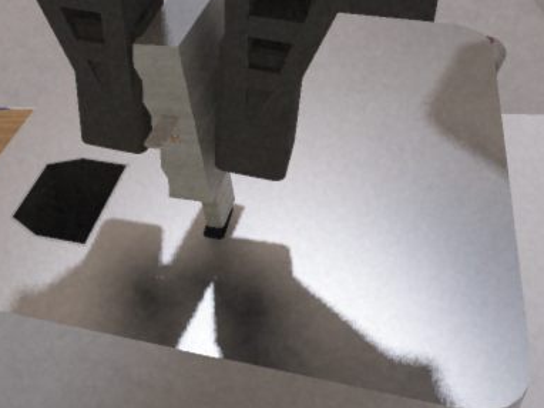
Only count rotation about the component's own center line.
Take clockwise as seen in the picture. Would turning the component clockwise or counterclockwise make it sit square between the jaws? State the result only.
Counterclockwise
